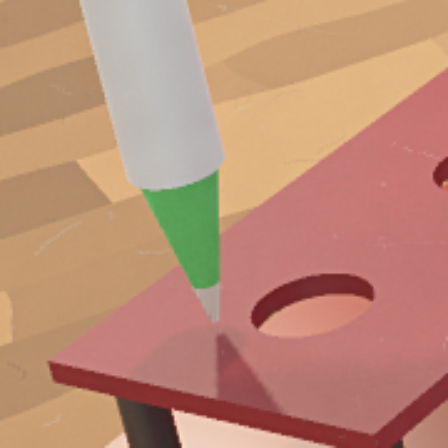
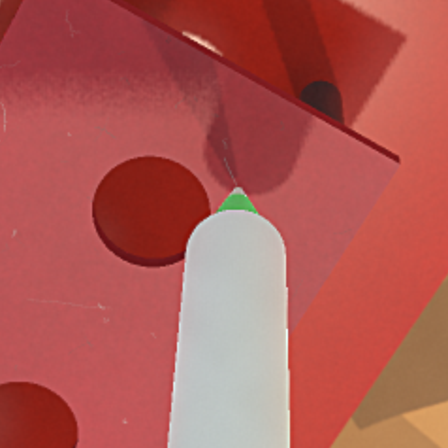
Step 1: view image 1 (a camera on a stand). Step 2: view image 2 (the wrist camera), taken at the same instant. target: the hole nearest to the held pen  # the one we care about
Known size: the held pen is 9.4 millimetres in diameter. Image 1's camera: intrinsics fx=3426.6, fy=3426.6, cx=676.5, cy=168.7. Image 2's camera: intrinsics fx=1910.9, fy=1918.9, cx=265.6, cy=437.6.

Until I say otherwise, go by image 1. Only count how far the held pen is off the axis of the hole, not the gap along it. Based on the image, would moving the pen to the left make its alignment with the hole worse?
Yes
